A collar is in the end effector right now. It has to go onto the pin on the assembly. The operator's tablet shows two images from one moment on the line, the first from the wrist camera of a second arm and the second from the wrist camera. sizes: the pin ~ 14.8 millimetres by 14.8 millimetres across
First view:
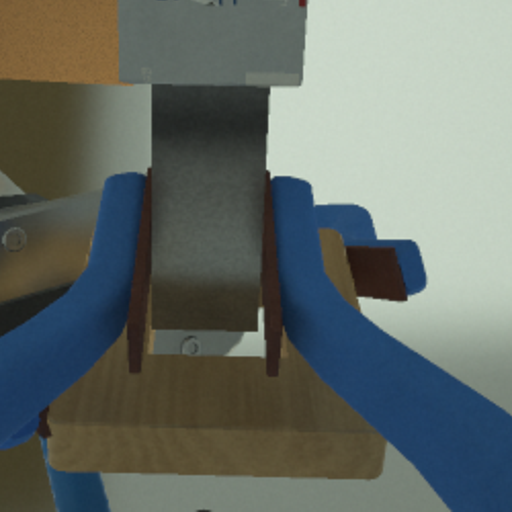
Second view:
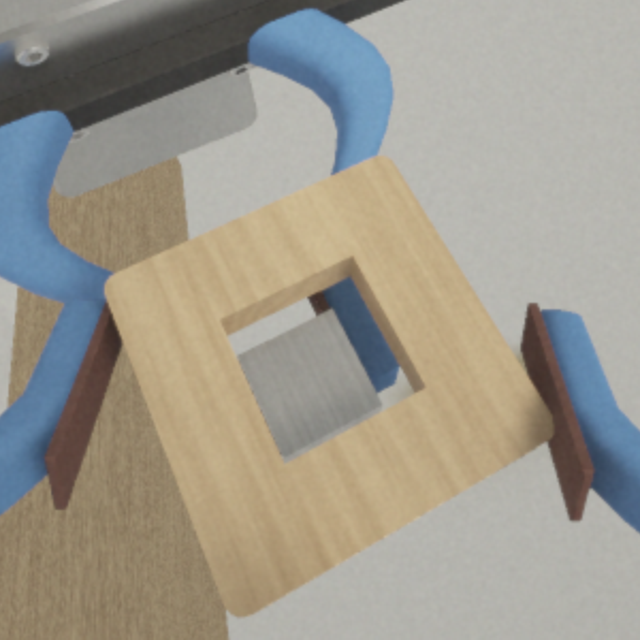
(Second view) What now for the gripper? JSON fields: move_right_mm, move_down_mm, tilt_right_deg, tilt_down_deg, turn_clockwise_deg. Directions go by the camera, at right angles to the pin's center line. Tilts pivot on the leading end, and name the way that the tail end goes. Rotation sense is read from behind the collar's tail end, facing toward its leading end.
{"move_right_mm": -1.6, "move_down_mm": 1.1, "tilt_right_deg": 0, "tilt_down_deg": 0, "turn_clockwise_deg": 0}

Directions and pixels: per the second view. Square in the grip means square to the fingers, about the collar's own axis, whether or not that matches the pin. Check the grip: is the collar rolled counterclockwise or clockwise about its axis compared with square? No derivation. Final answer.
counterclockwise
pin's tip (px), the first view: (205, 295)
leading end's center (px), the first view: (217, 307)
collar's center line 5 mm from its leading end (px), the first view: (216, 334)
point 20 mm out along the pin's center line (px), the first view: (203, 400)
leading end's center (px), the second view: (320, 368)
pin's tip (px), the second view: (308, 380)
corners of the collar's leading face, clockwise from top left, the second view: (112, 299), (382, 175), (546, 443), (238, 623)
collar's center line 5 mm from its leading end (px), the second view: (320, 358)
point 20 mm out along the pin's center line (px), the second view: (308, 338)
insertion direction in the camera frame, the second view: [-0.02, 0.51, 0.86]
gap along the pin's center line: 2.0 mm
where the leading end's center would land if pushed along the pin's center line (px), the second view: (320, 372)
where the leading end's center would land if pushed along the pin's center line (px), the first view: (218, 296)
